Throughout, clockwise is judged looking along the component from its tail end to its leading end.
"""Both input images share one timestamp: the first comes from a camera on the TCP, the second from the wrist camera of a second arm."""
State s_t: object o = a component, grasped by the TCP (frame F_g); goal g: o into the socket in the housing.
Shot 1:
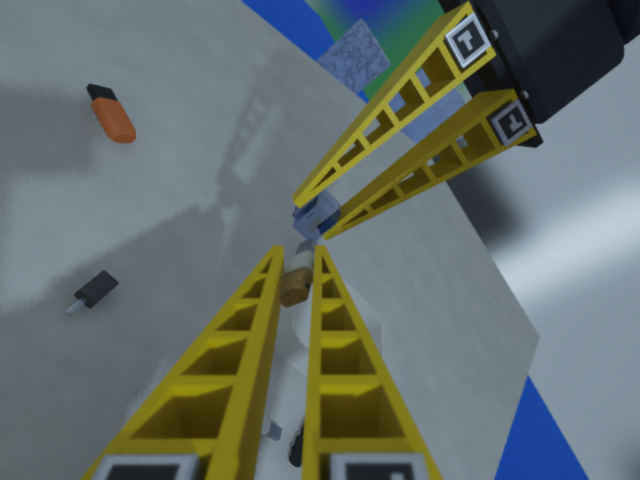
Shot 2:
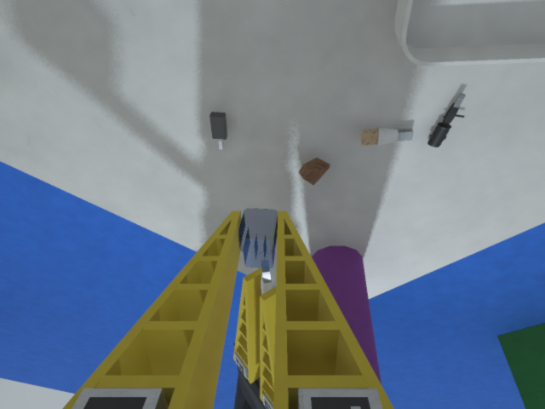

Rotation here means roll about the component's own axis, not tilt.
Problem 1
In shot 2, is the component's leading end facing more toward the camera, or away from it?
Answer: Toward

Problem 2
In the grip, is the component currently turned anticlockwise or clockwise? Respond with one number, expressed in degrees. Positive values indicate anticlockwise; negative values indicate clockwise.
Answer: 31
